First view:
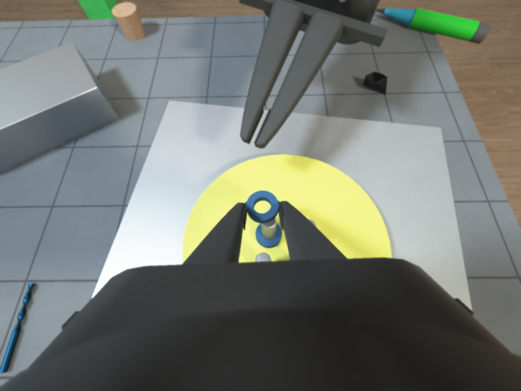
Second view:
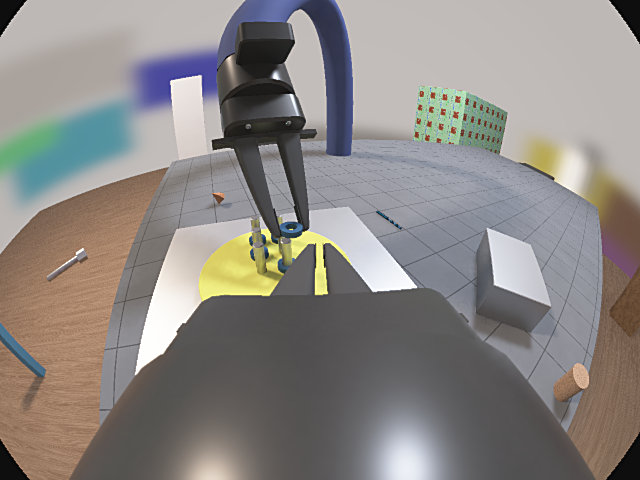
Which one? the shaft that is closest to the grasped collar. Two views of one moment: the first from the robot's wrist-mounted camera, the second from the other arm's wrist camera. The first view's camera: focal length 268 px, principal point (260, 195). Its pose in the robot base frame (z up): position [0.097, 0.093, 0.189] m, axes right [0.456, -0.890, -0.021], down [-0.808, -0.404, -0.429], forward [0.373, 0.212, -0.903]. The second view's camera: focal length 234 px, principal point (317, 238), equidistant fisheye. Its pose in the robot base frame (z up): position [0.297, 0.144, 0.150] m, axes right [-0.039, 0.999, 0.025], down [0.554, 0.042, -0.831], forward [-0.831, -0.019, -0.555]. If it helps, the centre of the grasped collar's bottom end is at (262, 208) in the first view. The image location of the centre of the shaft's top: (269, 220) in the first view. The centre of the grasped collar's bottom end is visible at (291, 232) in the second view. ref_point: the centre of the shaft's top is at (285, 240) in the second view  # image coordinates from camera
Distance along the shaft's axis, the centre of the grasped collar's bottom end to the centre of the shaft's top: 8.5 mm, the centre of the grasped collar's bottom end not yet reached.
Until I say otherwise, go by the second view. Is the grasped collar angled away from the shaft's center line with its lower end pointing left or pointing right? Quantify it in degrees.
2° left

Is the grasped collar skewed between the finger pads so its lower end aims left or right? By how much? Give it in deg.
Hard to tell from this view: probably between 23° left and 13° right. A closer look or another angle would help.

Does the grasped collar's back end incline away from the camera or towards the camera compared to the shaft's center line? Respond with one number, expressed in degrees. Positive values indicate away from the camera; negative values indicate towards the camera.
+1

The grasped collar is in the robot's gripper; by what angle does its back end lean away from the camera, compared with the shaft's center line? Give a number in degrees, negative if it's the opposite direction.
+1

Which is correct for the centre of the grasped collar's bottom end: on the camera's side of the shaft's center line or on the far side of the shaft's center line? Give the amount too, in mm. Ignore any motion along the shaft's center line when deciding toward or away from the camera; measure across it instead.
2.7 mm to the camera's side

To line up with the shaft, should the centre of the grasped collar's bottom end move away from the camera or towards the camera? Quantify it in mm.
2.7 mm away
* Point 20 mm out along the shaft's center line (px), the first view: (269, 206)
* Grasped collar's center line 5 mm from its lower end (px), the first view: (262, 205)
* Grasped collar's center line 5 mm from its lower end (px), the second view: (291, 227)
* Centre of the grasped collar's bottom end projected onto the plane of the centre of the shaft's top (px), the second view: (291, 241)
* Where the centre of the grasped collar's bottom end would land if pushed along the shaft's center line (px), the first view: (262, 214)

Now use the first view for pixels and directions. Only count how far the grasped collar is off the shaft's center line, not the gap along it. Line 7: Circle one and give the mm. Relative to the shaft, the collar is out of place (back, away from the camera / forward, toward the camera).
Back, away from the camera, 3.9 mm

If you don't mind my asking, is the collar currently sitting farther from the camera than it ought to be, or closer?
farther
